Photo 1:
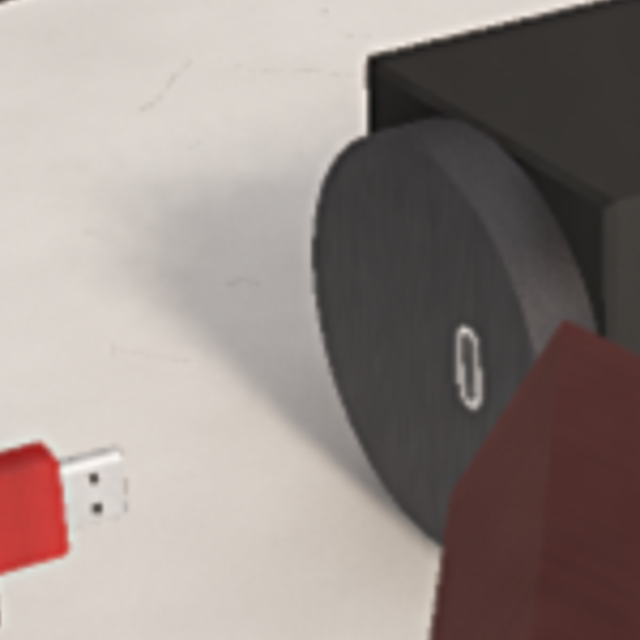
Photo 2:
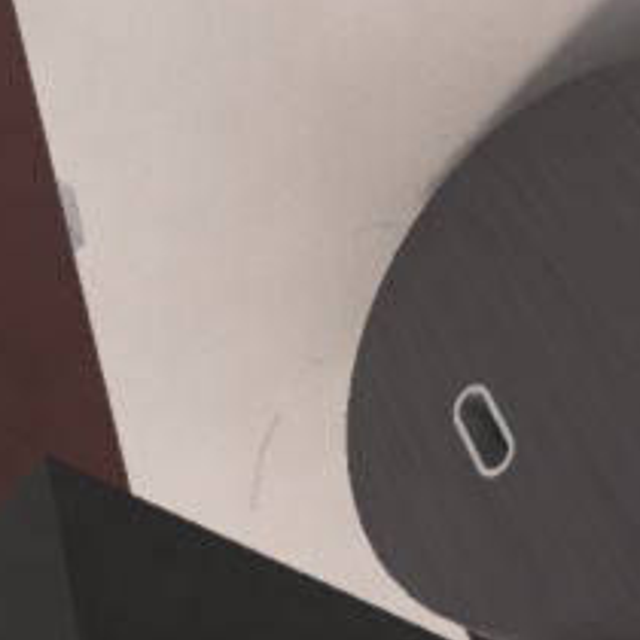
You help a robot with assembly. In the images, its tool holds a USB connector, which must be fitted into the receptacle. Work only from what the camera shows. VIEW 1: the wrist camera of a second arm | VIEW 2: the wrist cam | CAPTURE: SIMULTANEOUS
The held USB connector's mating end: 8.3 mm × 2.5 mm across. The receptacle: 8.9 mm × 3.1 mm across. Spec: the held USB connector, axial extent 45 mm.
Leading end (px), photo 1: (121, 479)
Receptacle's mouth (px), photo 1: (469, 367)
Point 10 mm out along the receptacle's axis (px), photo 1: (393, 392)
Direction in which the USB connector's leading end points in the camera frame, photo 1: [0.85, -0.22, 0.48]
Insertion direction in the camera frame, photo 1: [0.80, -0.25, 0.55]
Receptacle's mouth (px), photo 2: (483, 429)
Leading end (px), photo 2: (71, 222)
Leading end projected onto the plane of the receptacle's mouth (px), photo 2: (483, 428)
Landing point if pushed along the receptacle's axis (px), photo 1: (469, 368)
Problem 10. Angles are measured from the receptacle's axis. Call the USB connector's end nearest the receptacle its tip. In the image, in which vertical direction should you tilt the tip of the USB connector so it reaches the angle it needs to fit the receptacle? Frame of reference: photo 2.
Up
